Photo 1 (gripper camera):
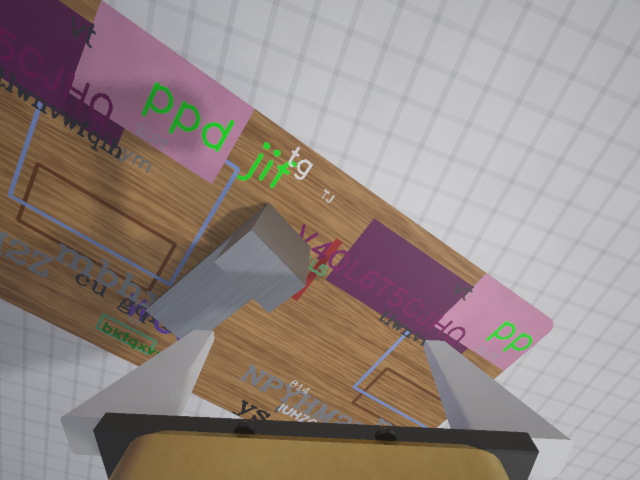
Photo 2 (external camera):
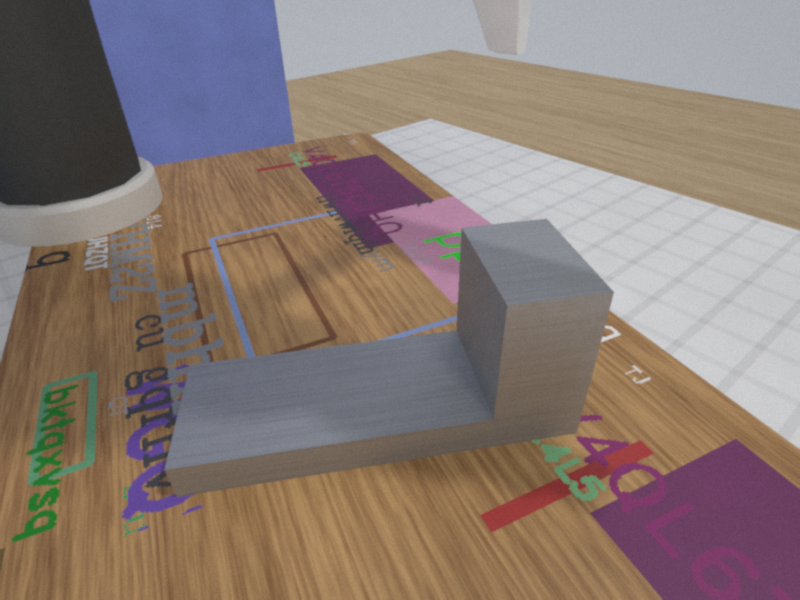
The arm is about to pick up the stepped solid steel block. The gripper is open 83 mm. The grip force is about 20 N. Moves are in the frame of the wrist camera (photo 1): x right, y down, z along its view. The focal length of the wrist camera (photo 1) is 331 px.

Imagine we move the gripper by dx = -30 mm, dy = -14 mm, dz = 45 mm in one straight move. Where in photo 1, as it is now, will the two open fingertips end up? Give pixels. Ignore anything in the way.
(183, 283) and (340, 290)

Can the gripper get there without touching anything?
Yes

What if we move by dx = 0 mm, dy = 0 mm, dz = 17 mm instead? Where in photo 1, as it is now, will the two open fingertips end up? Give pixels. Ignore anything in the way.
(226, 323) and (412, 332)
